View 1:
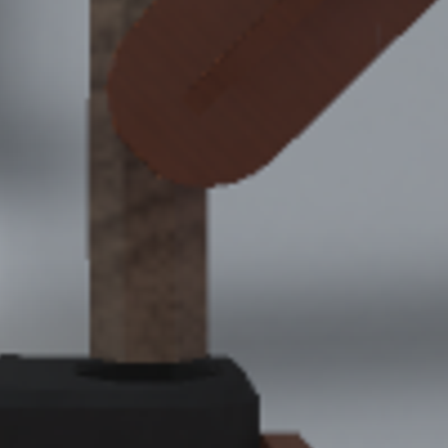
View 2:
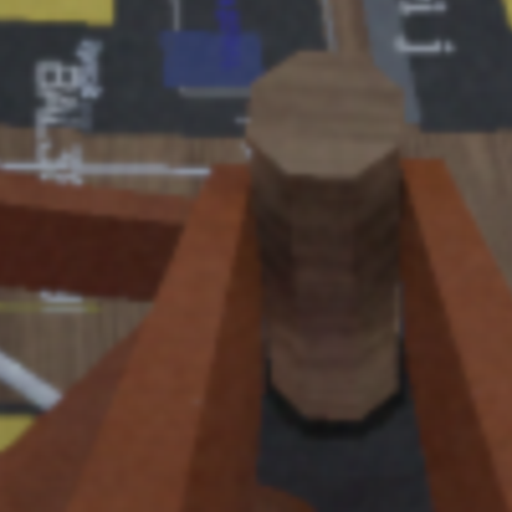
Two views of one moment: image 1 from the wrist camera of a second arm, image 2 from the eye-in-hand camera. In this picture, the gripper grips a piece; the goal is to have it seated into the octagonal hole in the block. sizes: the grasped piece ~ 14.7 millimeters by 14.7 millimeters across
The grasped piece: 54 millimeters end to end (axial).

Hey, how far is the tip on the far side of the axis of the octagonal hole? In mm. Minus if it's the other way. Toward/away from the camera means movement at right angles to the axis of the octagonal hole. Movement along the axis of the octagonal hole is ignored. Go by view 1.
0.0
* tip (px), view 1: x=147, y=353
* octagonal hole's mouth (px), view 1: x=148, y=369
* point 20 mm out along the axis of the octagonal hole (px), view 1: x=147, y=211
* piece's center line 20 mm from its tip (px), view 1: x=147, y=195
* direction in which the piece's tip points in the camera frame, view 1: [0.00, 1.00, -0.09]
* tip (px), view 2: x=335, y=365
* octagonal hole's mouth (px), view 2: x=336, y=373
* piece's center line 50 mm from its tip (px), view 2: x=326, y=135
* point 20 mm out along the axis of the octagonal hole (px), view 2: x=332, y=295
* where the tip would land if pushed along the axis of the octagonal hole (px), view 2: x=336, y=373
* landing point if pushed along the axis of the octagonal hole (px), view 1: x=147, y=369
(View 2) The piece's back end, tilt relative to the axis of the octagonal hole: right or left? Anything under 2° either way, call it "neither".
neither
